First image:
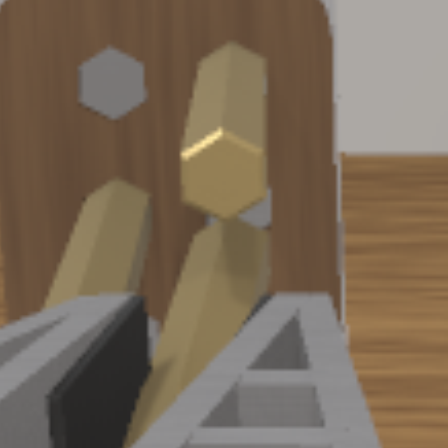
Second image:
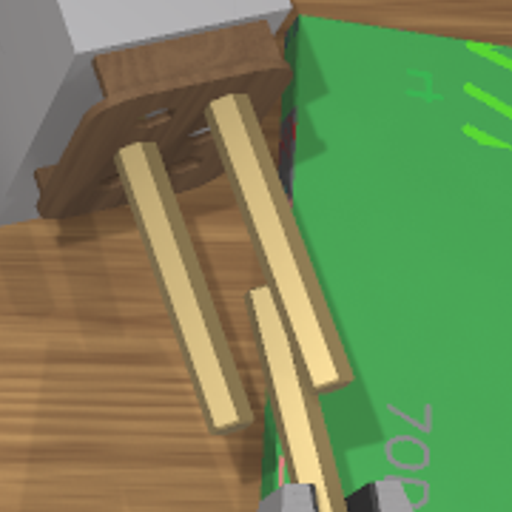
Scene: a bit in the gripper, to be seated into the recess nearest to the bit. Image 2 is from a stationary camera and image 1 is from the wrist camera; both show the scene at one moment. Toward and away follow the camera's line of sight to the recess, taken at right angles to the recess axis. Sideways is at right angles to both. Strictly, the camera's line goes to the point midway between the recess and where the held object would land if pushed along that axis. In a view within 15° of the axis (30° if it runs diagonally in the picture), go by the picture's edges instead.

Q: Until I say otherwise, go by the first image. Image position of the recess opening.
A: [238, 209]

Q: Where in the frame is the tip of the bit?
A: [233, 252]

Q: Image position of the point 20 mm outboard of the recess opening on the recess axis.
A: [236, 247]

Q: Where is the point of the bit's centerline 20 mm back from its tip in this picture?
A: [215, 316]

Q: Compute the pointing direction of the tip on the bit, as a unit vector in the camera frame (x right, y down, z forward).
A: [-0.12, -0.33, 0.93]

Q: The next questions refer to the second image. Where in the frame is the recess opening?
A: [203, 135]

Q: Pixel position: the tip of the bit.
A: [265, 288]

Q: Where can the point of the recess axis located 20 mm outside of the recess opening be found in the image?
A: [237, 225]

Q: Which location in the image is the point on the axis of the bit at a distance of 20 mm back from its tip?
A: [291, 387]

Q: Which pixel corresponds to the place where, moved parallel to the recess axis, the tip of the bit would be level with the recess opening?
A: [207, 129]

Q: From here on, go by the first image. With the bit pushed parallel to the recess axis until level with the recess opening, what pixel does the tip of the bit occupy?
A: [236, 185]

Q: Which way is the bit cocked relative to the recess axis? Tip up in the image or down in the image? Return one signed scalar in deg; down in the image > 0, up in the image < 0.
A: -4

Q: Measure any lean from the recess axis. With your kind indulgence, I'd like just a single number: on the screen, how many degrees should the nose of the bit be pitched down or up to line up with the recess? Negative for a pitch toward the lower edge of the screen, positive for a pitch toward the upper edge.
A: -4°

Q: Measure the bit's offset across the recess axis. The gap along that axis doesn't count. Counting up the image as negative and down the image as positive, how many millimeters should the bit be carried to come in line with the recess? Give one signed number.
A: +2.9 mm

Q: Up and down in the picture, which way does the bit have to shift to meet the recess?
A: Down

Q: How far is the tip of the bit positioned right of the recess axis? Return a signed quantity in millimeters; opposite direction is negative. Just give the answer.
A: -0.1
